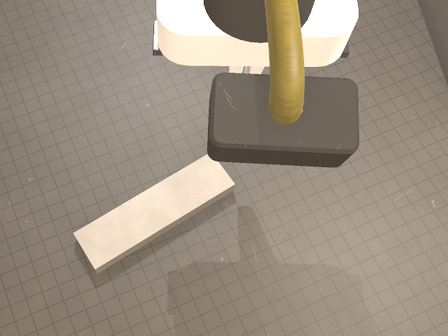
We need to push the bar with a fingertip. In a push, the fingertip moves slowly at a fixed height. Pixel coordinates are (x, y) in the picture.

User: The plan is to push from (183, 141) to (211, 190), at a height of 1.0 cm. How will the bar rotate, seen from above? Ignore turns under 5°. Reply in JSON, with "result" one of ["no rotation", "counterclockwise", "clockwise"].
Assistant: {"result": "clockwise"}
